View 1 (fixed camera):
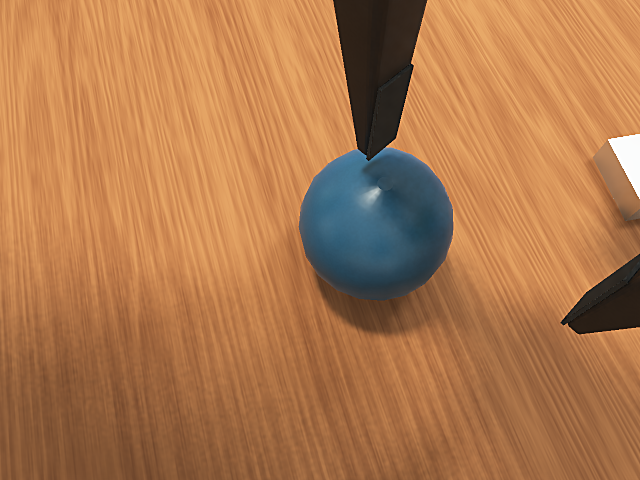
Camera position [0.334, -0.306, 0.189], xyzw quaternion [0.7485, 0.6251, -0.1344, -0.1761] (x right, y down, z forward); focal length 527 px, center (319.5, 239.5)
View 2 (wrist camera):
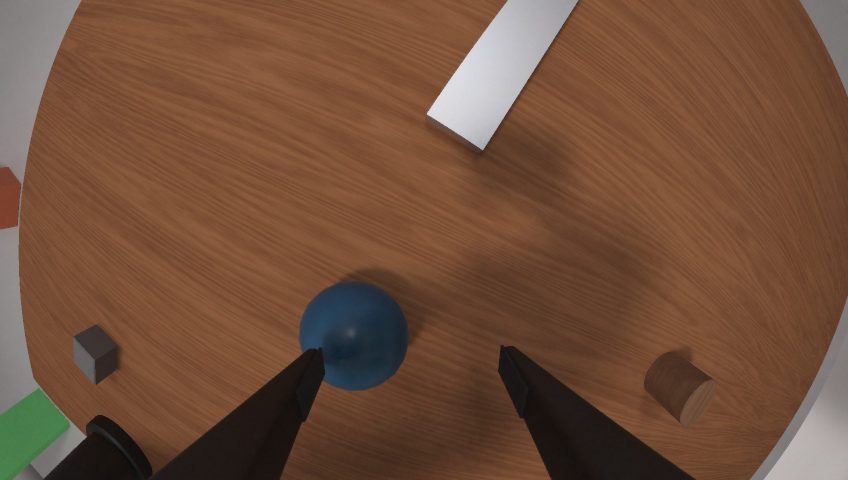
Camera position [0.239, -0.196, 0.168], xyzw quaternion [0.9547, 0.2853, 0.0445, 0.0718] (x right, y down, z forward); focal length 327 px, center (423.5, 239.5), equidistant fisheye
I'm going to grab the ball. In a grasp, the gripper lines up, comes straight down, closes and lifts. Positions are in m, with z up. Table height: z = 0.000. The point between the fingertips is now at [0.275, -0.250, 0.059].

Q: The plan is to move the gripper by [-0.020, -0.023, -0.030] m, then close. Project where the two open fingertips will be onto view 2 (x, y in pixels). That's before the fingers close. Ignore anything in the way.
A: [283, 341] and [420, 344]

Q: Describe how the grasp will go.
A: It's held firmly, and lifts cleanly.
